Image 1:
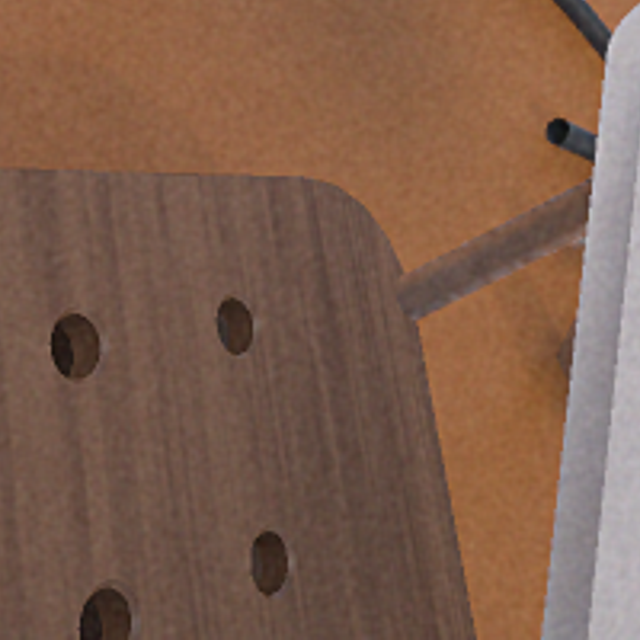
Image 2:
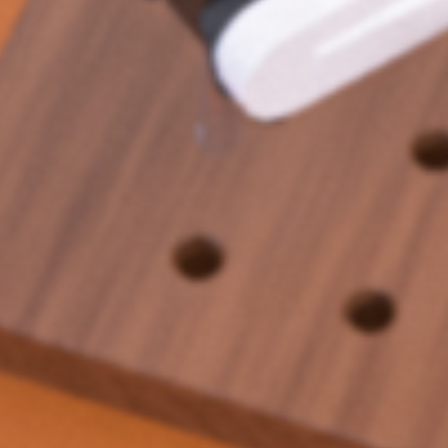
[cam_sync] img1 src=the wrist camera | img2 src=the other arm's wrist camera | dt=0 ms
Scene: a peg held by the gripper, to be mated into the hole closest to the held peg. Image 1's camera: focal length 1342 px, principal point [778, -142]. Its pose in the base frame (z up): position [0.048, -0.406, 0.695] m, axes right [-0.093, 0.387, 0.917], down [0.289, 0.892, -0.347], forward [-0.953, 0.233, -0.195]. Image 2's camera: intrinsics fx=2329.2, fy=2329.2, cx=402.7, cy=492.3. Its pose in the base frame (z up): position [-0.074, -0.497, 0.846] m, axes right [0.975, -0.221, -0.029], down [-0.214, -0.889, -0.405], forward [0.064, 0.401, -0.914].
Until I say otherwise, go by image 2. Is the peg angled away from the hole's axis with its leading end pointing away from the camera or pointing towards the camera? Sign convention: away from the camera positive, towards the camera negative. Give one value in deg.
+10

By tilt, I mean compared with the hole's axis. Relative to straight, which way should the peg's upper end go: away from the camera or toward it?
Its upper end should go away from the camera.
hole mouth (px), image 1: [239, 324]
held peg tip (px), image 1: [412, 296]
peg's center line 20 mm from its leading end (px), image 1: [561, 220]
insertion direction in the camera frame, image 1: [-0.92, 0.35, 0.20]
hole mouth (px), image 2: [198, 256]
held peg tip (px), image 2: [218, 138]
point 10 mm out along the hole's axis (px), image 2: [189, 215]
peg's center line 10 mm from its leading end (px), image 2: [220, 102]
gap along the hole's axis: 24.0 mm
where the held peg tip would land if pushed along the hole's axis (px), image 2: [238, 243]
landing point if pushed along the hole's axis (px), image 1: [219, 360]
